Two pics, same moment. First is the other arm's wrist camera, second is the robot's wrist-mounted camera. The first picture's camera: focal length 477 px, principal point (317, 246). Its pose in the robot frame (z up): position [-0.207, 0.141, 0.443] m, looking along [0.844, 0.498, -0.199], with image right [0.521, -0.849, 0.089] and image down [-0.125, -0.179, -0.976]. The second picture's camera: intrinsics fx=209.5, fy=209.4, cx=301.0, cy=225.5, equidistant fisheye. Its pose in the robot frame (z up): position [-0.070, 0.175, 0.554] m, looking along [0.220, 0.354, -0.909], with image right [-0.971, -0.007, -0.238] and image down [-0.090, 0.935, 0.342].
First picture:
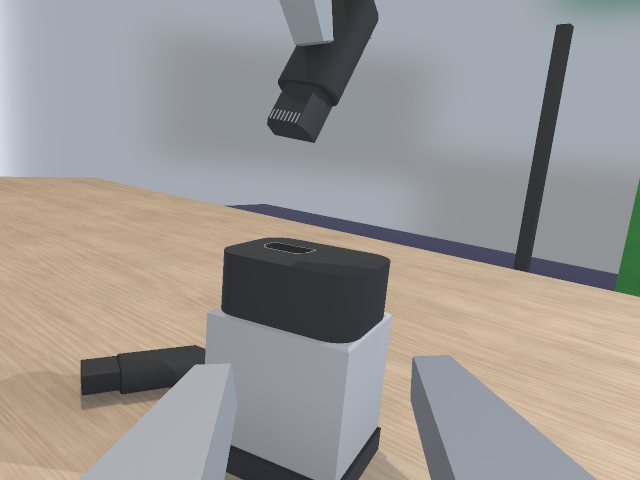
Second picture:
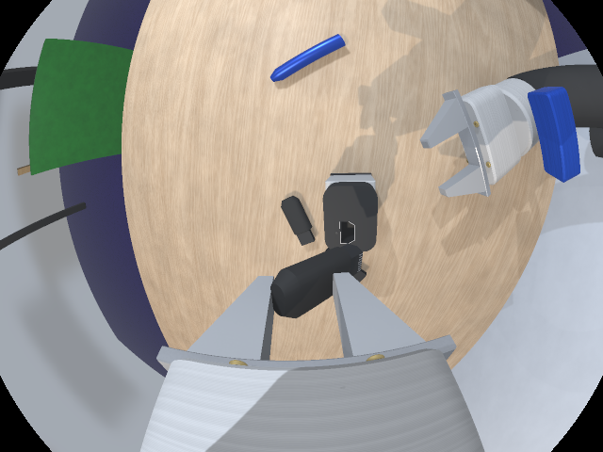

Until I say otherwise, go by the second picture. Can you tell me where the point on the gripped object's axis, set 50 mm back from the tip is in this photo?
(289, 294)
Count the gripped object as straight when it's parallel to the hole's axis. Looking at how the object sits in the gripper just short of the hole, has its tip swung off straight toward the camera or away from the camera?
Its tip has swung 7° away from the camera.
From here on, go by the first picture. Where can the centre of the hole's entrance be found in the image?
(287, 248)
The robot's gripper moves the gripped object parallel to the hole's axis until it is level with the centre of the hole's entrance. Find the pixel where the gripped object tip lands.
(279, 250)
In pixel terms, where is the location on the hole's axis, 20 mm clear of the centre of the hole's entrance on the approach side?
(291, 191)
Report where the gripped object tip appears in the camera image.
(288, 130)
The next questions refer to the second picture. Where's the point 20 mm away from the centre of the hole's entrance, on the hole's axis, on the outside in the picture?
(346, 244)
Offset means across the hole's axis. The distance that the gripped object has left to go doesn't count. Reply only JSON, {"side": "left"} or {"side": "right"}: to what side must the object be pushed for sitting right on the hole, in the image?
{"side": "left"}
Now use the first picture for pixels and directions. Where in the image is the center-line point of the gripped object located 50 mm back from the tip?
(348, 12)
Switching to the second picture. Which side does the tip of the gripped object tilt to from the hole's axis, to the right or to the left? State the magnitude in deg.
Right, 31 degrees
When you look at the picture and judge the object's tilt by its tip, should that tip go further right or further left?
The tip should go further left.
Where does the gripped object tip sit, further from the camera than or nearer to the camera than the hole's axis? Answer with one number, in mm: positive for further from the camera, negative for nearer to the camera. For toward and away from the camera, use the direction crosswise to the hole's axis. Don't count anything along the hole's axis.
-0.3
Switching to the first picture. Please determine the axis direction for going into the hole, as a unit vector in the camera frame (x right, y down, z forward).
[-0.09, 0.98, 0.20]
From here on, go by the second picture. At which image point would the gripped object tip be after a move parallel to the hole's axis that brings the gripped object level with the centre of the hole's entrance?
(355, 232)
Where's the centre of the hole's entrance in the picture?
(347, 232)
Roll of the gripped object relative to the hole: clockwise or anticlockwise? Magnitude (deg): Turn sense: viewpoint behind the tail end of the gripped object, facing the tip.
Clockwise, 2 degrees
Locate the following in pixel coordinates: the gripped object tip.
(354, 259)
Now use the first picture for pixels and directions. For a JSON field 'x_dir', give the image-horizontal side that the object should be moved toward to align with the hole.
right
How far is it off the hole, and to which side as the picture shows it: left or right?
2.8 mm to the left
